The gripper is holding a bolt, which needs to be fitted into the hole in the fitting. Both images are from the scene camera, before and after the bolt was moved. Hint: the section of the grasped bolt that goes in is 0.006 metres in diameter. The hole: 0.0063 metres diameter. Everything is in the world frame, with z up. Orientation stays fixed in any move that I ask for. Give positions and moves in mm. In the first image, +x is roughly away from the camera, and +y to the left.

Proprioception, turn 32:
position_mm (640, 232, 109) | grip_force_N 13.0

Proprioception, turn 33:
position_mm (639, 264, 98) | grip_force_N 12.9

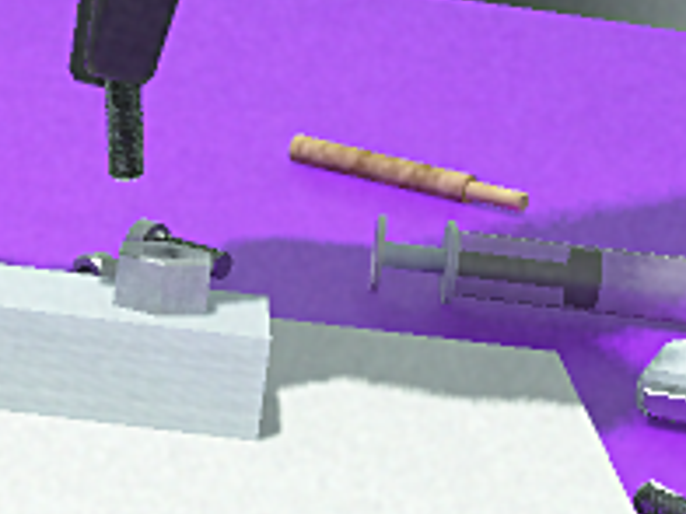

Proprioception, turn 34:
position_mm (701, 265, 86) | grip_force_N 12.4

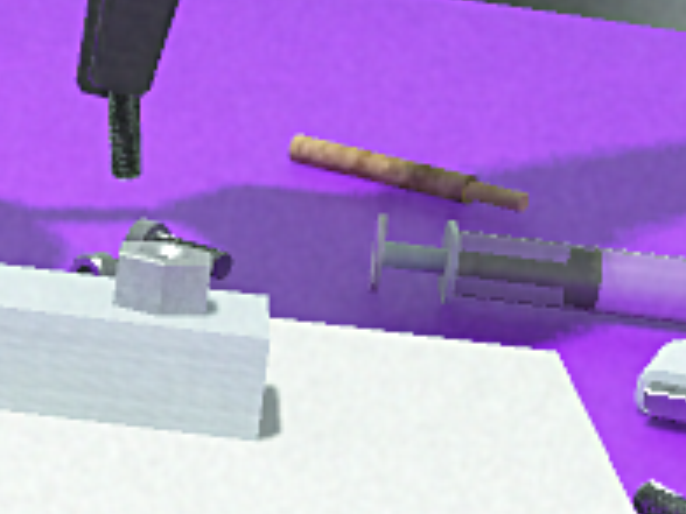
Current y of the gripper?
265
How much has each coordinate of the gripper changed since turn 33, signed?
(62, 1, -12)
